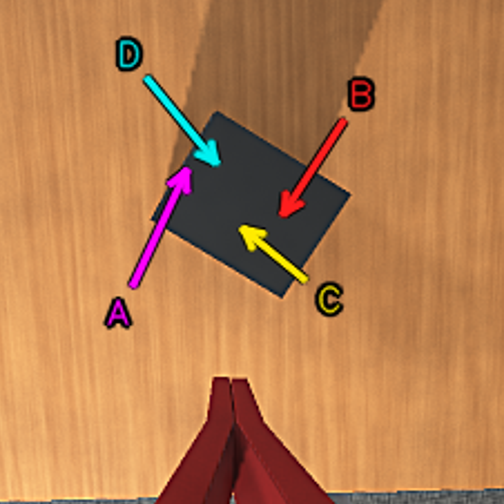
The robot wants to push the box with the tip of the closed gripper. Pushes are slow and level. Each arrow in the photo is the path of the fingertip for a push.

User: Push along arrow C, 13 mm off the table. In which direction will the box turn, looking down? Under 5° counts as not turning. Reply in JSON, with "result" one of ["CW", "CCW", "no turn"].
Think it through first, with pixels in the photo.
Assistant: The push goes from [304, 279] to [243, 229].
In the photo, it goes mostly left.
The center of mass is at [242, 195]. Projected to the push's height, it's at [238, 189].
The push's line passes below the center of mass.
Pushing left, below the center of mass, turns it clockwise.
Answer: {"result": "CW"}
